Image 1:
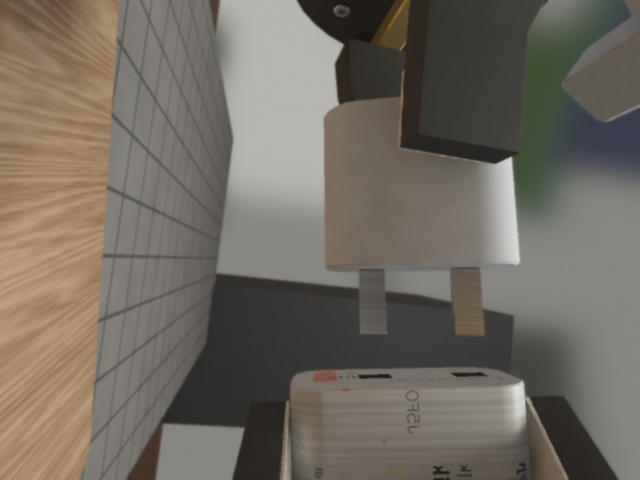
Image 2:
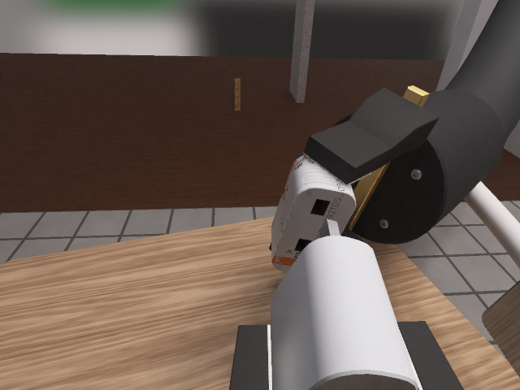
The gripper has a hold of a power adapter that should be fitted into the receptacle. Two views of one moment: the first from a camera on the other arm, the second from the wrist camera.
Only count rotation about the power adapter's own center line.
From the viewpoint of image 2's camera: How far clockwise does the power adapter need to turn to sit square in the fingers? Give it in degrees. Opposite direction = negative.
-22
